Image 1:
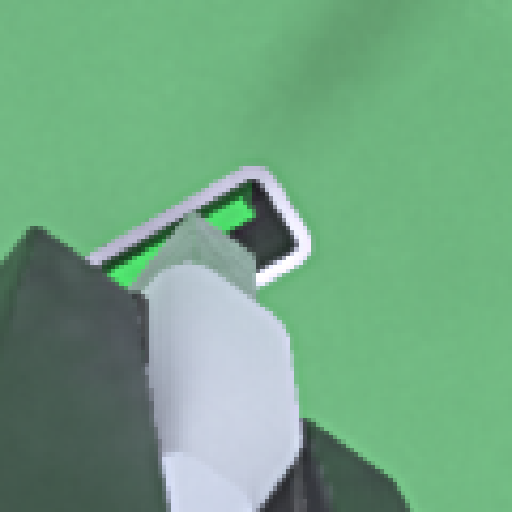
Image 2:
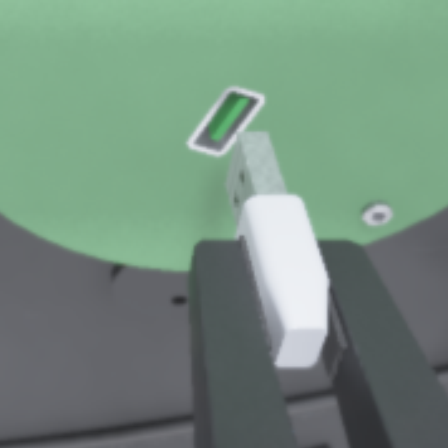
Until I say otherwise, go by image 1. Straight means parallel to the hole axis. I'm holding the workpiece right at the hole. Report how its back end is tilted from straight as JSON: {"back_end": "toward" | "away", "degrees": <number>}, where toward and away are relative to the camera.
{"back_end": "toward", "degrees": 2}
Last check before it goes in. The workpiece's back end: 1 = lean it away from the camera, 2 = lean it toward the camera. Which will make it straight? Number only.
1
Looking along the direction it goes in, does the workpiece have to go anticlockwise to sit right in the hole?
No
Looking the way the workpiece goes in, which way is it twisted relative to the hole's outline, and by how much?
Counterclockwise, 21°
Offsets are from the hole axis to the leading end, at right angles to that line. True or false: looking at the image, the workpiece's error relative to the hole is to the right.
False
